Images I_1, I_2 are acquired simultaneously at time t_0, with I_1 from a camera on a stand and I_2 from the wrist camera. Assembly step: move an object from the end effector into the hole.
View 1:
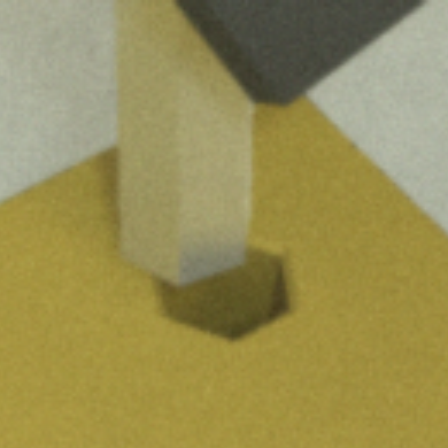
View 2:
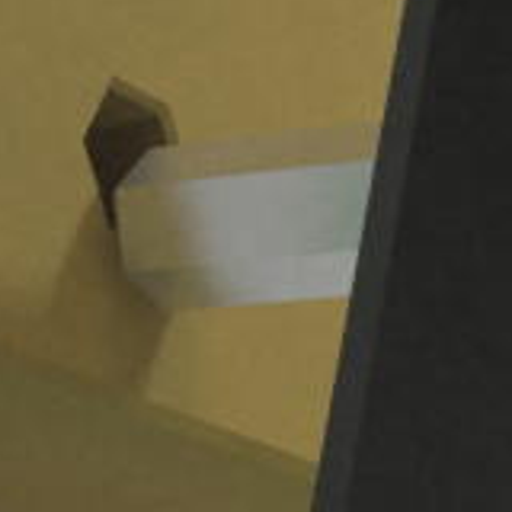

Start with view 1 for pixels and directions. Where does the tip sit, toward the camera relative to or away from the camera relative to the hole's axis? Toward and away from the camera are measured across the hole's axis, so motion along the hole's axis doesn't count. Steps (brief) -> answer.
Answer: View 1: tip at [185, 240], hole at [223, 281]
View 2: tip at [149, 231], hole at [140, 167]
Let g be the gap along the axis, d the offset away from view 1's camera, and s the offset to the right in view 1
s ≈ -2.9 mm
In view 1 it looks 2.2 mm out along the axis: 0.67 g + 0.74 d + 0.01 s = 2.2
In view 2 it looks -0.4 mm out along the axis: 0.82 g - 0.54 d - 0.2 s = -0.4
Solving: g = 0.5 mm, d = 2.6 mm
Final answer: away
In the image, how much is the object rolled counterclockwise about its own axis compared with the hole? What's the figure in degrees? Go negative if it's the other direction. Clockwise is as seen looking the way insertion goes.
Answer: -12
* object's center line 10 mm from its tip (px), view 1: [185, 129]
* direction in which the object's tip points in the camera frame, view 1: [0.14, 0.54, 0.83]
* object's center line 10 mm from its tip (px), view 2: [301, 215]
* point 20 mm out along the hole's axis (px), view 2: [438, 93]
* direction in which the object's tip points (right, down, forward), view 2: [-0.88, -0.01, 0.47]
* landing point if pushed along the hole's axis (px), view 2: [142, 232]
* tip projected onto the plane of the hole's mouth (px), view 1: [184, 245]
